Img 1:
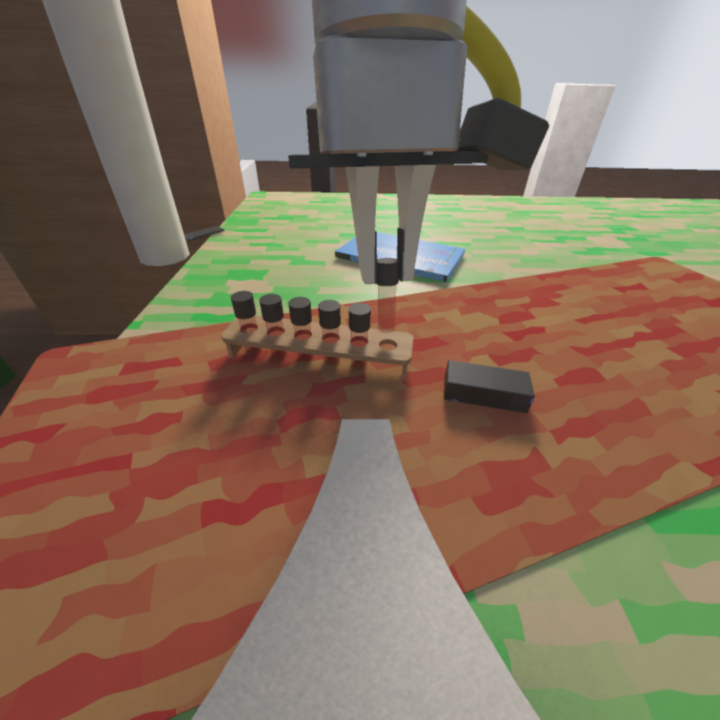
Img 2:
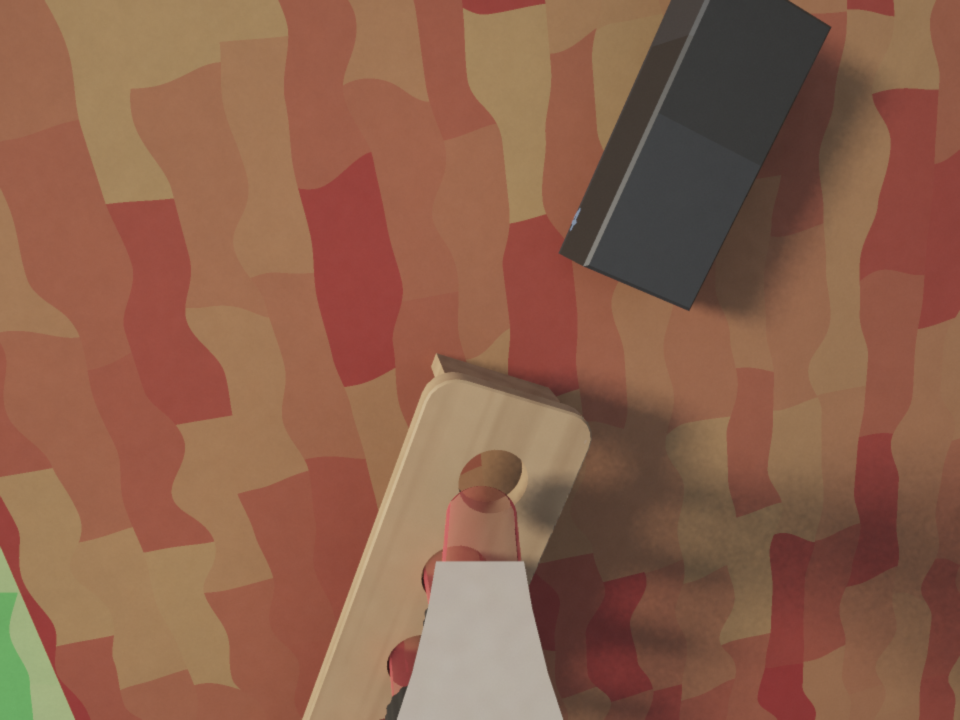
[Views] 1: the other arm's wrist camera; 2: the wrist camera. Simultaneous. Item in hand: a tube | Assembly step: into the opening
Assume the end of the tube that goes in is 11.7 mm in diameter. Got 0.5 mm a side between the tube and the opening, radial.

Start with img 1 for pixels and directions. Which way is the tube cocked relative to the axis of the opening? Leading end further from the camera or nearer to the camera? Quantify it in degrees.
nearer, 10.0 deg
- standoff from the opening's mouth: 9.5 mm

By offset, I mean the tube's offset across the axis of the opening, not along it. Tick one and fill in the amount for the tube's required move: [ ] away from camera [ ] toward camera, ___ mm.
Toward camera, 3.7 mm
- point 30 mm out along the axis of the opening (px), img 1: (391, 306)
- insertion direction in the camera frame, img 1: [-0.02, 0.79, 0.61]
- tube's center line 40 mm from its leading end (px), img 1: (387, 271)
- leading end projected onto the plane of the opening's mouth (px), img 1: (386, 341)

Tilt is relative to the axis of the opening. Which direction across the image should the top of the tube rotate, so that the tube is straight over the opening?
Right
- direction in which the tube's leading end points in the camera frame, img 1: [0.02, 0.89, 0.46]

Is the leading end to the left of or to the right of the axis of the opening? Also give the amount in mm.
left, 1.6 mm

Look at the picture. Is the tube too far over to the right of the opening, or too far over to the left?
left
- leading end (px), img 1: (386, 329)
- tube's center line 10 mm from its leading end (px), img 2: (481, 549)
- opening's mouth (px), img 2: (493, 482)
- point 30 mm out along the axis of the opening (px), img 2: (537, 585)
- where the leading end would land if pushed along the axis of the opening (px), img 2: (471, 486)
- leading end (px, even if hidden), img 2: (481, 514)
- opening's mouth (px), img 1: (388, 344)
